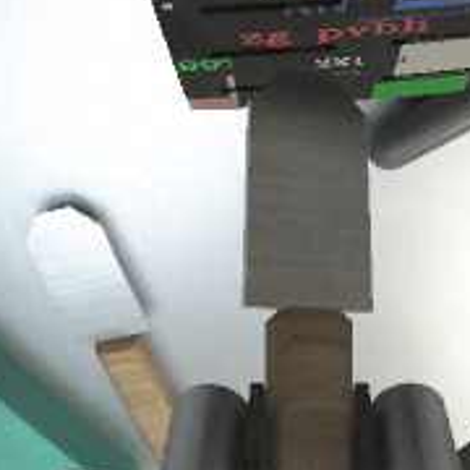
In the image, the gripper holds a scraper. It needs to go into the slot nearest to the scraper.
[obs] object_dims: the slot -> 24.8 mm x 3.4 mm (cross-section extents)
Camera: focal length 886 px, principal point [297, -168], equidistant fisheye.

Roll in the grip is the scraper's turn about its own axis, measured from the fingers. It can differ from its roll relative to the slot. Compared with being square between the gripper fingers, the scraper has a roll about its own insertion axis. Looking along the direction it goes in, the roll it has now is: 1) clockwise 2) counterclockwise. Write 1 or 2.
1
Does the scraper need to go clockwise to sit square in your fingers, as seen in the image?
No
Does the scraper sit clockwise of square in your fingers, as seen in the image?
Yes
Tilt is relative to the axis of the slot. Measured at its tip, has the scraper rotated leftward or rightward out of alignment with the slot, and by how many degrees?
Rightward, 4.2°
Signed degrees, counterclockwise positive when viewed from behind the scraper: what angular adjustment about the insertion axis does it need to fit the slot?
+20.4
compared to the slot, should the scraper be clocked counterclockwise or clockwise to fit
counterclockwise
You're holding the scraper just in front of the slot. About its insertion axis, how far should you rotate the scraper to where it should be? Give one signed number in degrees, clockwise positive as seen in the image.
-20.4°
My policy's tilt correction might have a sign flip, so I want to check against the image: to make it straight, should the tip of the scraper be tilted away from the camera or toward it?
The tip should be tilted toward the camera.
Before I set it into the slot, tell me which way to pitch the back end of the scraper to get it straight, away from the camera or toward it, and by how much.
Away from the camera by 4.1°
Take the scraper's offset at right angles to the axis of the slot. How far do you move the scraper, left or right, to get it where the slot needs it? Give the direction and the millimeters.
6.2 mm left
